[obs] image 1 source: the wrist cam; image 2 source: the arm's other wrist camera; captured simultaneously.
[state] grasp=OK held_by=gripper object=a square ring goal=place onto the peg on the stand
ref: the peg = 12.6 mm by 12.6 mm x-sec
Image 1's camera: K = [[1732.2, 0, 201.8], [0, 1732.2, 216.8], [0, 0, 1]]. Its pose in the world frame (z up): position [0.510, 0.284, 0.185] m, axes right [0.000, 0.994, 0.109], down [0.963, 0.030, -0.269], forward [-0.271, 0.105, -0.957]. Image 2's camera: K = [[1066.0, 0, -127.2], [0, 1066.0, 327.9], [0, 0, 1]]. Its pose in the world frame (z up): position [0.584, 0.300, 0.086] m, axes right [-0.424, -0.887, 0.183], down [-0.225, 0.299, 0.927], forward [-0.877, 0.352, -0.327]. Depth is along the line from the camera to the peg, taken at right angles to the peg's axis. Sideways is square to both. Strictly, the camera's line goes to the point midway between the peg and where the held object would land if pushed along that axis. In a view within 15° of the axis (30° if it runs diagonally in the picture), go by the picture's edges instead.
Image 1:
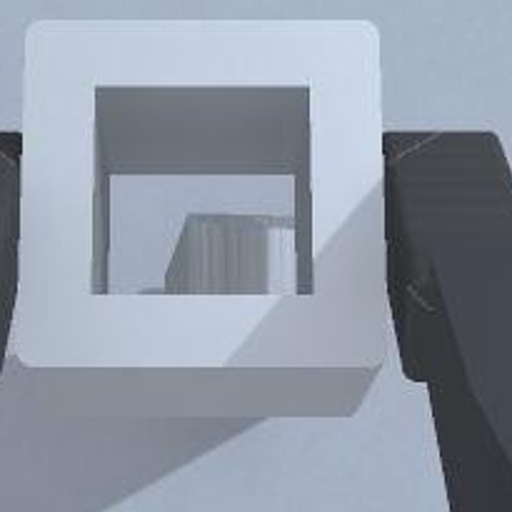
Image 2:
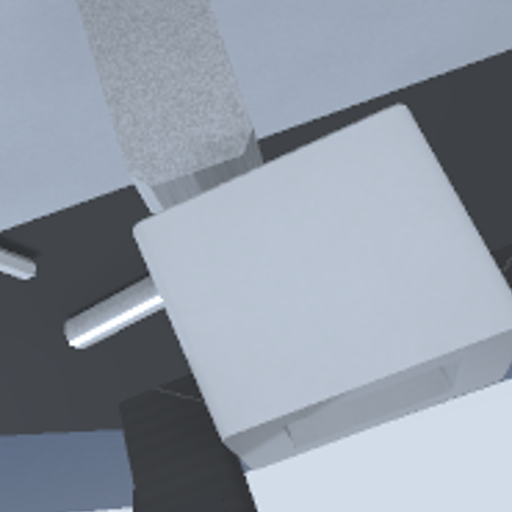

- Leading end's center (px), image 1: [202, 263]
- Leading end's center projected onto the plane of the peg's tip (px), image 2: [260, 167]
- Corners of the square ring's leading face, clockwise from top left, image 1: [51, 117], [353, 117], [360, 417], [43, 417]
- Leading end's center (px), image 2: [274, 209]

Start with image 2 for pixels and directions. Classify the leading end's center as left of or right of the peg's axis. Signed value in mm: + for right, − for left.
6

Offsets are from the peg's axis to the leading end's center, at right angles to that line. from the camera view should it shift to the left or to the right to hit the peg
to the left
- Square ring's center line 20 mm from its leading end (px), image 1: [202, 195]
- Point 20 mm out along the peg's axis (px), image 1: [301, 217]
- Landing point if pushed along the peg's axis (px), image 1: [196, 277]
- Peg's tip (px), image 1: [263, 280]

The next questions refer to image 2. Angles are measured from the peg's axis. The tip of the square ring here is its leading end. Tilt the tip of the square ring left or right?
Right
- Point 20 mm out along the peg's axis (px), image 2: [261, 368]
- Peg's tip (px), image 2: [203, 187]

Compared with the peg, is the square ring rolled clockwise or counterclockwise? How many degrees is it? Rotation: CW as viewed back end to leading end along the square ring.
0 deg
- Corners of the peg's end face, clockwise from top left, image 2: [151, 187], [243, 154], [253, 186], [167, 216]
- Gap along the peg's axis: 5 mm

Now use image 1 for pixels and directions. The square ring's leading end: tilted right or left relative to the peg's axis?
Right
